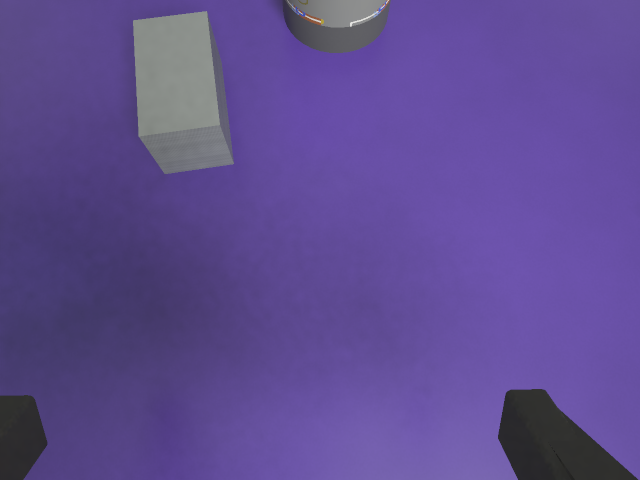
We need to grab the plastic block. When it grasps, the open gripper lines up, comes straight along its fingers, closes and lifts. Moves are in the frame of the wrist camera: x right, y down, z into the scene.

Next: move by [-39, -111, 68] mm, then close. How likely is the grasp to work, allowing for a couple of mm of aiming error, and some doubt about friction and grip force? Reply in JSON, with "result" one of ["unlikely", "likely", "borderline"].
{"result": "likely"}
